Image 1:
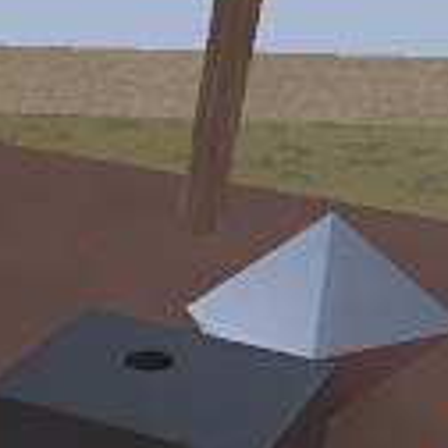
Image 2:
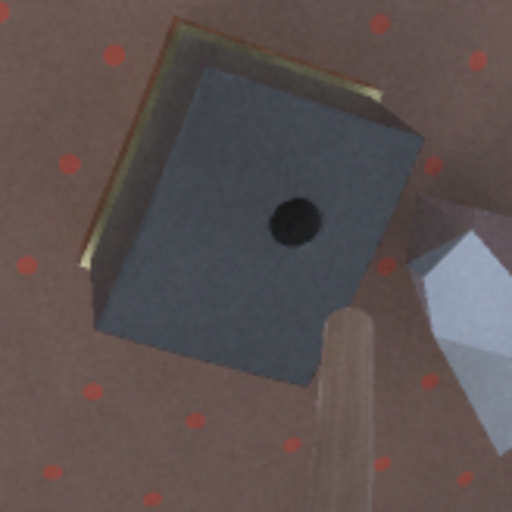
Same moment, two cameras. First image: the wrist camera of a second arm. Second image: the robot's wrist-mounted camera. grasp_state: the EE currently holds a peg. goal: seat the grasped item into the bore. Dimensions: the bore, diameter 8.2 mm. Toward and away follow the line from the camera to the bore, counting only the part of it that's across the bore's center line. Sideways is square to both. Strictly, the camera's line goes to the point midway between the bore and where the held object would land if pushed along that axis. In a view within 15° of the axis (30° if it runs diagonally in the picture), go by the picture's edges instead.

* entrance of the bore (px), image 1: (148, 358)
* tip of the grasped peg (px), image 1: (199, 222)
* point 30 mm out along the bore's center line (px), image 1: (159, 184)
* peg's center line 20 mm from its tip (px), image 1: (218, 111)
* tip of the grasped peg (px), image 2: (348, 328)
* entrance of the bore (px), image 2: (296, 224)
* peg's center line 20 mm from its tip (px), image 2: (344, 415)
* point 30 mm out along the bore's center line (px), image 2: (349, 307)
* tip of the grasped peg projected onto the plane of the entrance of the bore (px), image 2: (308, 261)
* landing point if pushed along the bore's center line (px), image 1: (188, 356)
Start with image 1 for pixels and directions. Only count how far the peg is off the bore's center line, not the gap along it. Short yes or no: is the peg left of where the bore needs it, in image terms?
No
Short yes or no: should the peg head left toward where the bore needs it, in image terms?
Yes
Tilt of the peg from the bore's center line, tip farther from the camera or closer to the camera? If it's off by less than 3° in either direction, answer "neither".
farther
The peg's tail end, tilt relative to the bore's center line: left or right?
right
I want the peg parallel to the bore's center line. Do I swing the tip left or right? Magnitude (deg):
4° right
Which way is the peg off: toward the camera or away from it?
Away from the camera, 2 mm.
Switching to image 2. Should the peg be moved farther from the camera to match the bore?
No
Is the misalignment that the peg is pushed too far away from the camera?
Yes
